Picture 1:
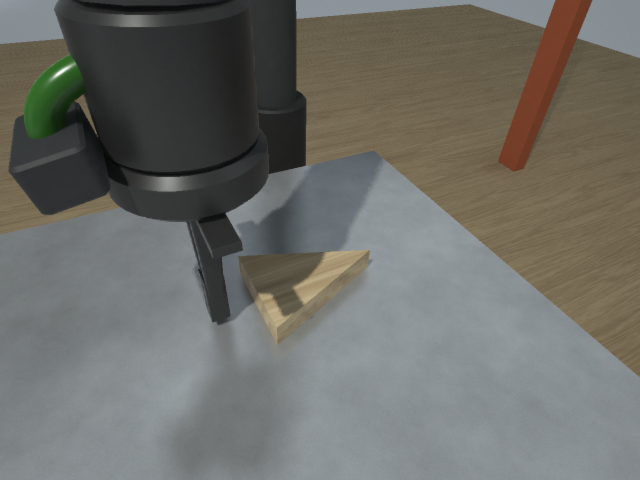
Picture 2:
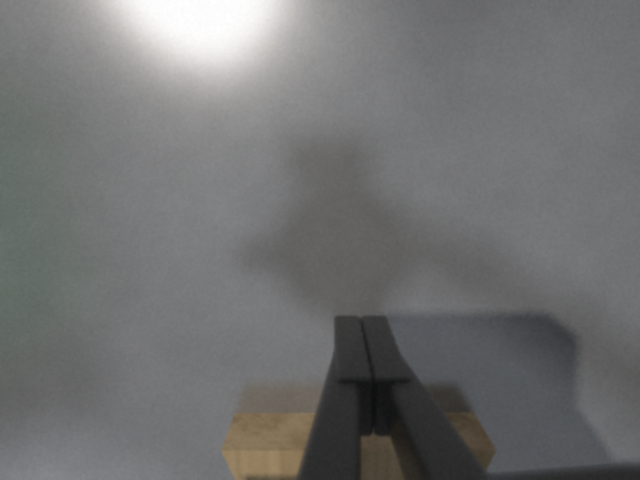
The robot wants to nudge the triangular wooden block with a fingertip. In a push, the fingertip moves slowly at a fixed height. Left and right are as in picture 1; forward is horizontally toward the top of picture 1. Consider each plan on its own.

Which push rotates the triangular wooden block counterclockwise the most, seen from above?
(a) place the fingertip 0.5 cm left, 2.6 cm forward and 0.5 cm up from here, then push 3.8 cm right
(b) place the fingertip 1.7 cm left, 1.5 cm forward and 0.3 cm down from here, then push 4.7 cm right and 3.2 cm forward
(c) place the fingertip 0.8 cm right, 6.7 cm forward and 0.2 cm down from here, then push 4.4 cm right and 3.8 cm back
(c)

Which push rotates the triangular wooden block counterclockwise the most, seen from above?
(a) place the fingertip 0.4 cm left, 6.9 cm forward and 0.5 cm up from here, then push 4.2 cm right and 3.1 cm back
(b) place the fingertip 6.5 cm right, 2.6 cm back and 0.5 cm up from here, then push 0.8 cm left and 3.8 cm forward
(a)

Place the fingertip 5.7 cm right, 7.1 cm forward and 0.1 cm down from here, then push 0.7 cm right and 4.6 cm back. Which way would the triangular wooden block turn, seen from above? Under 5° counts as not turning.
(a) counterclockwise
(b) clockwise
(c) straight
b

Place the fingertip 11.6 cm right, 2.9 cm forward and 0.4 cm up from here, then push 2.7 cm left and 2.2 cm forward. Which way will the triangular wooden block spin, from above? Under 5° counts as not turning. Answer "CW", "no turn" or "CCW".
CCW

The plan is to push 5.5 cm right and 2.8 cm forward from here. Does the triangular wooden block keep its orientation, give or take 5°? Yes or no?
Yes

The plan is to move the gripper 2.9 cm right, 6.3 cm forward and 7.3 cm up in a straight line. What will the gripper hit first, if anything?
Nothing

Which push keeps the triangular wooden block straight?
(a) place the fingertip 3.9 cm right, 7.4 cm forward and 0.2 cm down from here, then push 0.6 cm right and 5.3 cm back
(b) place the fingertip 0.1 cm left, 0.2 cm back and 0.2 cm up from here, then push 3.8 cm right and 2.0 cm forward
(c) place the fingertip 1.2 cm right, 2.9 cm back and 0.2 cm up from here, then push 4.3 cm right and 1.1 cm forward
(b)

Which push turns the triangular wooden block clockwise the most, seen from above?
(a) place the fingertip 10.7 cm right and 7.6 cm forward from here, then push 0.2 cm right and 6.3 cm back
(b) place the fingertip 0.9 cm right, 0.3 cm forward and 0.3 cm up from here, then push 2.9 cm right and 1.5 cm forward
(a)

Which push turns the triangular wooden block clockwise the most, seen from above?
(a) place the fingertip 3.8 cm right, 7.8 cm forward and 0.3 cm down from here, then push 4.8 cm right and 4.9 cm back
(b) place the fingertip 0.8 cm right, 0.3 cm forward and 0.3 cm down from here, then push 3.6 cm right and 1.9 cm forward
(a)
